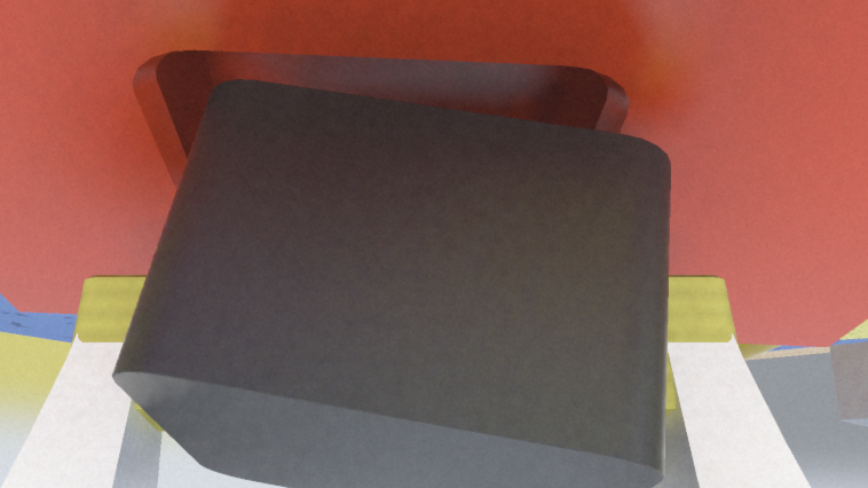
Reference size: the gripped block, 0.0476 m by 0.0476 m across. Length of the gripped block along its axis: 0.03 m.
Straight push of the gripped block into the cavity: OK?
No. Tilt the gripped block's rear end 8° right, pivoting on its leading end. Move the gripped block 6.1 mm left and 1.6 mm farther from the camera. Then slide it straight in.

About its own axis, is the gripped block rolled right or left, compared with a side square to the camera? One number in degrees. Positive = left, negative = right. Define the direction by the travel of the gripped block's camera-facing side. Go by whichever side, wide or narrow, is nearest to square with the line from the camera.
3
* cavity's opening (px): (380, 187)
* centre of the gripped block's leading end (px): (428, 216)
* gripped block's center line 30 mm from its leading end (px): (383, 470)
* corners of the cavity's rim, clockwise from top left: (139, 59), (622, 80), (542, 273), (219, 259)
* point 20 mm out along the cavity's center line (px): (371, 341)
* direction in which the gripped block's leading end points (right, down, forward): [0.18, -0.86, 0.49]
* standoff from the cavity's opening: 4.6 mm
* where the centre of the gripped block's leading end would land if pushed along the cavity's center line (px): (429, 183)
